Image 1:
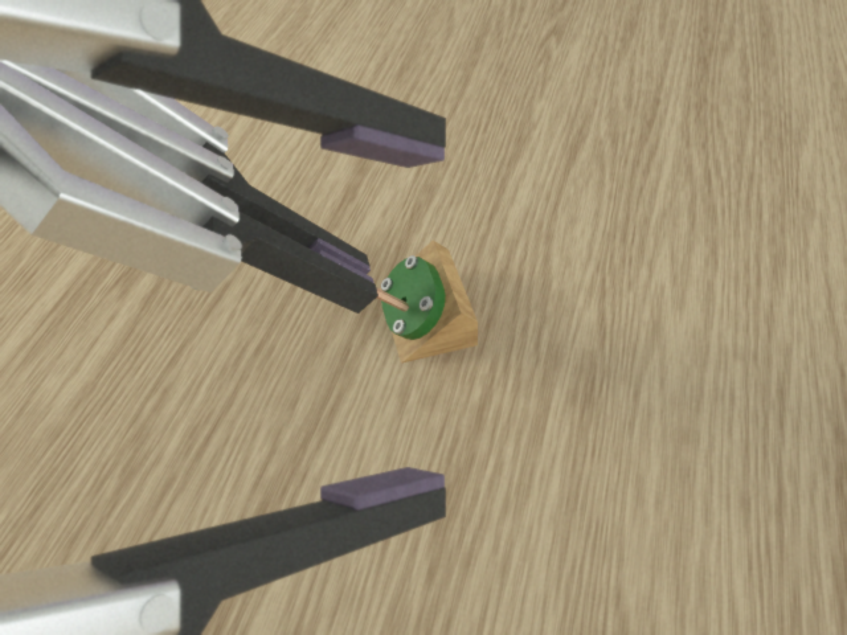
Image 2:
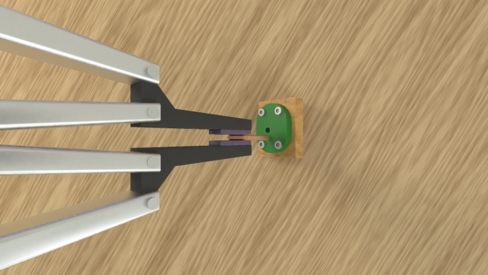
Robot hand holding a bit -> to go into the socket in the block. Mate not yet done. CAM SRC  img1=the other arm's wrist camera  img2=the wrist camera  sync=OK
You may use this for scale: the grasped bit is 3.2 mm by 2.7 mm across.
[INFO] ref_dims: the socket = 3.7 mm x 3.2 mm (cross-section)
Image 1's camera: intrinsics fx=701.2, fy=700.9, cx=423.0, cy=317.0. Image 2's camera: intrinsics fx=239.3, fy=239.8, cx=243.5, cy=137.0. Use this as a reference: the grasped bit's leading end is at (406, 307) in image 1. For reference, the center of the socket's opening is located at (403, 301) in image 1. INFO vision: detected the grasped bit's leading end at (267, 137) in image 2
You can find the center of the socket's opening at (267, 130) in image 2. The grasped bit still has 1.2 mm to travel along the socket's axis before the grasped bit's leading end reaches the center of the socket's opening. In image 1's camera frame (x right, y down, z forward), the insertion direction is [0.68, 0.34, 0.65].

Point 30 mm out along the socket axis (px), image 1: (339, 268)
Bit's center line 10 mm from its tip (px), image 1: (385, 297)
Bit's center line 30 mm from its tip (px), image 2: (233, 137)
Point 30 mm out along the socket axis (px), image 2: (233, 128)
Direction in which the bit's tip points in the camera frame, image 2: [0.70, 0.00, 0.72]
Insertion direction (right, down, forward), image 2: [0.70, 0.00, 0.72]
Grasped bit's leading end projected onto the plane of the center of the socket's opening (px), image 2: (269, 137)
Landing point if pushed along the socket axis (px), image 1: (408, 308)
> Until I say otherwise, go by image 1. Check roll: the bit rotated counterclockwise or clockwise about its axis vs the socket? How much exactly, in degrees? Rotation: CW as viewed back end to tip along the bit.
Unclear from this view: probably between 39.0° clockwise and 12.0° counterclockwise. I'd look again from closer, or from another side.
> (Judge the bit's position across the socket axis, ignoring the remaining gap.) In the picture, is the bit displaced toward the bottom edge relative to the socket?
Yes
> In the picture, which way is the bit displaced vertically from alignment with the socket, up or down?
Down
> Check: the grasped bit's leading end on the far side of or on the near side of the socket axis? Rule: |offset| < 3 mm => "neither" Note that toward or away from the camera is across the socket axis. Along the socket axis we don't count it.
Near side
